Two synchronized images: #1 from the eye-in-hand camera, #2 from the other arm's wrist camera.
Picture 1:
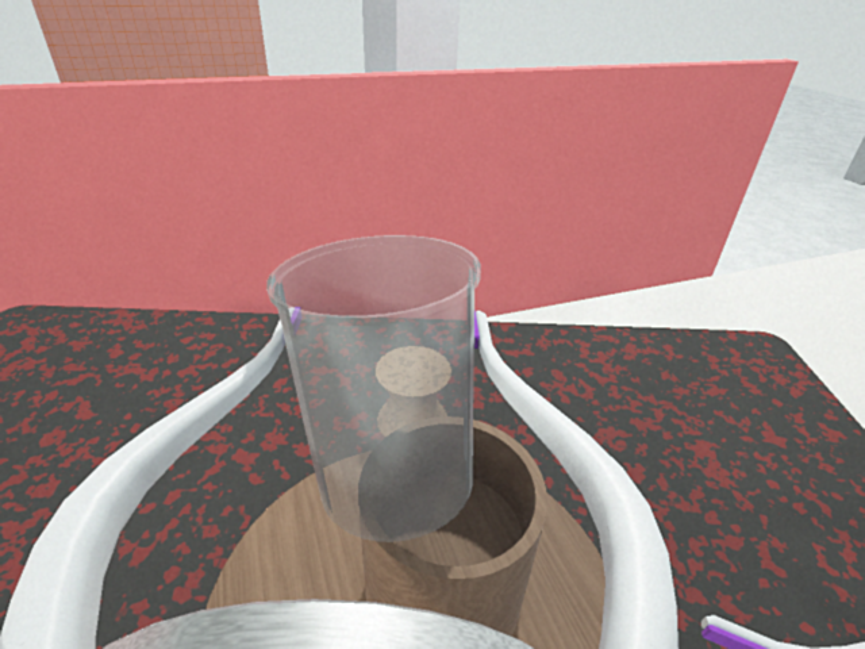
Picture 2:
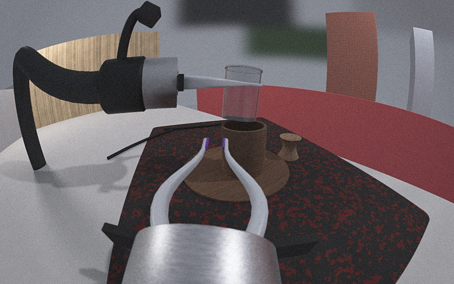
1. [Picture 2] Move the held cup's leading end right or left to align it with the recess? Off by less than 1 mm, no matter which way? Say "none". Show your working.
Bottom at (238, 119), recess at (243, 124)
Gap along the axis ≈ 4.1 mm
Pushed straight in, it lands at (238, 121)
Its miss has a component of 5.2 px left
Scale that way ≈ 0.7 px/mm
Offset = 5.2 / 0.7 = 7.4 mm
So: Right
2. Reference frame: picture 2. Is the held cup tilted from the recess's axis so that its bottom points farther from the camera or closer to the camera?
Closer
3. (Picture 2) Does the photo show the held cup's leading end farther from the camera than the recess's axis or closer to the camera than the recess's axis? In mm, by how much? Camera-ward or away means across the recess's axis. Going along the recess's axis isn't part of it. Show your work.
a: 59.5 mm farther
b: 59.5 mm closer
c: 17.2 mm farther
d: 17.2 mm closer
Picture 2: bottom at (238, 119), recess at (243, 124)
Picture 1: bottom at (396, 477), recess at (452, 485)
Let g be the gap along the axis, d the offset away from picture 2's camera, and s the offset to the right in picture 2
s ≈ -7.5 mm
In picture 2 it looks 8.6 mm out along the axis: 0.96 g + 0.27 d = 8.6
In picture 1 it looks -18.5 mm across the axis (right is positive): -0.96 d + 0.27 s = -18.5
Solving: g = 4.1 mm, d = 17.2 mm
So: c
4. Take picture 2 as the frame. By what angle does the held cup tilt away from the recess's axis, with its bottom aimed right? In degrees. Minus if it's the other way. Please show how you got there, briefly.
Bottom at (238, 119)
50 mm back along its center line: (242, 85)
If it were straight, that would be at (238, 84)
The difference has a component of 3.5 px right
At about 0.7 px/mm, that's 3.5 / 0.7 = 5.0 mm
Its upper end leans asin(5.0 / 50) = 6° that way, so its bottom points left
So: -6
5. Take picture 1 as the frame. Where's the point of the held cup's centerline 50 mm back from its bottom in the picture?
(383, 347)
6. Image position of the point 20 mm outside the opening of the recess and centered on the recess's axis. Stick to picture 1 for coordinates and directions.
(455, 445)
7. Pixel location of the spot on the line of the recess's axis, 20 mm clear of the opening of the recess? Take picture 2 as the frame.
(244, 110)
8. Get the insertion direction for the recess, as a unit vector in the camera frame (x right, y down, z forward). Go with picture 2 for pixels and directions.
[0.01, 0.93, 0.35]
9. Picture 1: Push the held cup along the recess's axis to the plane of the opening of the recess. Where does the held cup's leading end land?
(396, 485)
